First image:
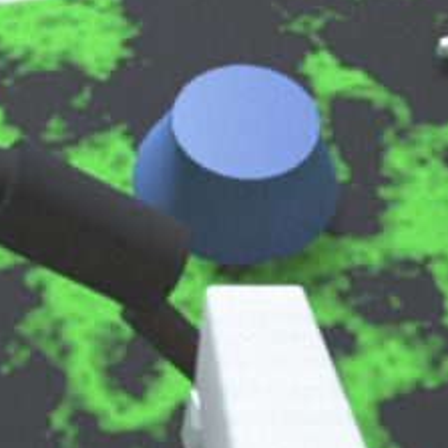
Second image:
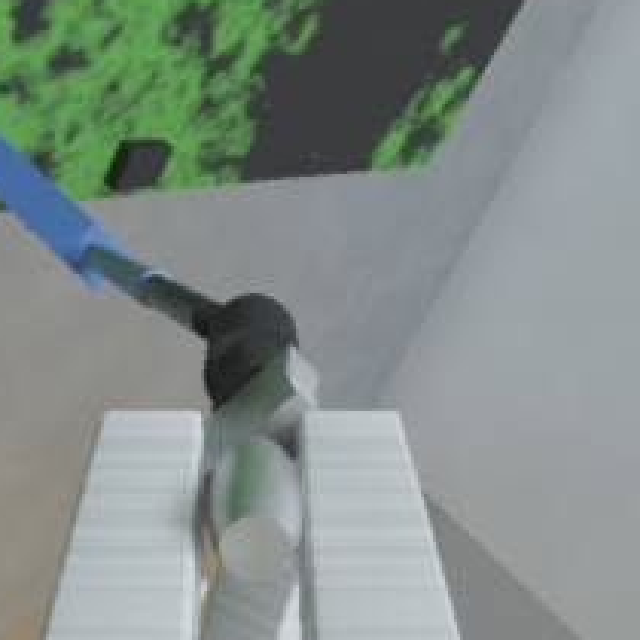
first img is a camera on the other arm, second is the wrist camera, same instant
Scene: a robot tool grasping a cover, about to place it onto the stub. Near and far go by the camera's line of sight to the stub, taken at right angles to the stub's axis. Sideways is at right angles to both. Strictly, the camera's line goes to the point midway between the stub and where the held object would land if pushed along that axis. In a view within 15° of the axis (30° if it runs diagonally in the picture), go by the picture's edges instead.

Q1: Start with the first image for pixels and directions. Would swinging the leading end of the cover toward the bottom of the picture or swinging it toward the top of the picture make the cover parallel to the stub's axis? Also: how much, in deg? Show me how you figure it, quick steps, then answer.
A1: Leading end at (163, 269)
20 mm back along its center line: (15, 195)
If it were straight, that would be at (42, 154)
The difference has a component of 47.8 px toward the bottom of the picture
At about 9.08 px/mm, that's 47.8 / 9.08 = 5.3 mm
Its rear end leans asin(5.3 / 20) = 15° that way, so its leading end points toward the top of the picture
Answer: 15 deg down

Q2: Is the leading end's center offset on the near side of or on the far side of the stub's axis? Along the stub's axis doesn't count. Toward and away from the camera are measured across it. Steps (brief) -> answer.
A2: The first image: leading end at (163, 269), stub at (136, 302)
The second image: leading end at (252, 335), stub at (211, 320)
Let g be the gap along the axis, d the offset away from the first image's camera, and s the offset downward in the first image
s ≈ -5.0 mm
In the first image it looks 0.3 mm out along the axis: 0.92 g + 0.4 d + 0.01 s = 0.3
In the second image it looks 5.9 mm out along the axis: 0.25 g - 0.64 d - 0.72 s = 5.9
Solving: g = 1.7 mm, d = -2.9 mm
Answer: Near side
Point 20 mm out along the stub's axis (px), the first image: (17, 192)
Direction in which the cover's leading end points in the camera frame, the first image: [0.85, 0.40, 0.35]
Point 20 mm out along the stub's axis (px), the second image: (248, 341)
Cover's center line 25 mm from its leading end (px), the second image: (253, 381)
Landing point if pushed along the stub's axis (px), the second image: (249, 333)
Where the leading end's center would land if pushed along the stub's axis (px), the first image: (172, 278)

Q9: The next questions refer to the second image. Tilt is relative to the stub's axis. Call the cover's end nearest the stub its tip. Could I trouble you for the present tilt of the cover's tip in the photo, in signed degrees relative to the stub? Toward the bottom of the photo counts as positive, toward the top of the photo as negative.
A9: -11°
